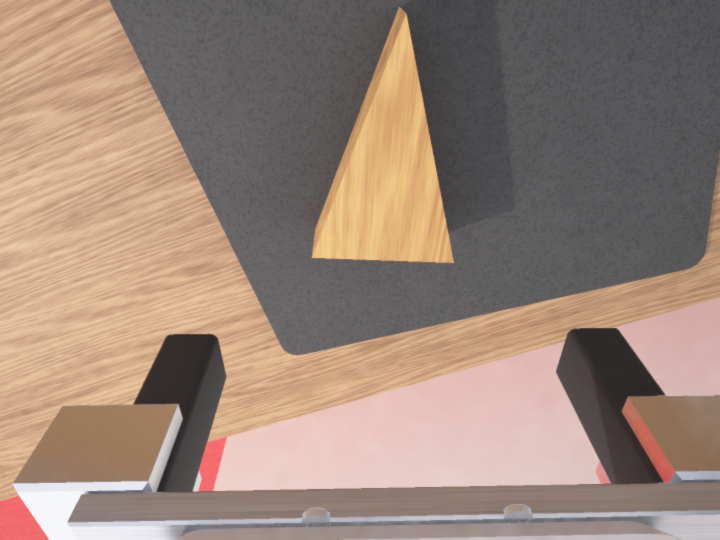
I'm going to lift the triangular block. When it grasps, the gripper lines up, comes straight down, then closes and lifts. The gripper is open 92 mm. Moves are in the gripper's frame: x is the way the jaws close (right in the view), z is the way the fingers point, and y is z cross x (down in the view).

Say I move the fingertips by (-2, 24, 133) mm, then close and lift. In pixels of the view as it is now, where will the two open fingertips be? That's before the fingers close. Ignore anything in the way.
(282, 214) and (455, 212)

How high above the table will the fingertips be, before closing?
12 mm

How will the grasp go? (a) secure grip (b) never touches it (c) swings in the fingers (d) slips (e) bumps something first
a

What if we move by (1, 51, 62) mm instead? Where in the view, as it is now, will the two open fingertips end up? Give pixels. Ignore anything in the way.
(275, 343) and (484, 340)

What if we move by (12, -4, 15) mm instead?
(274, 312) and (587, 307)
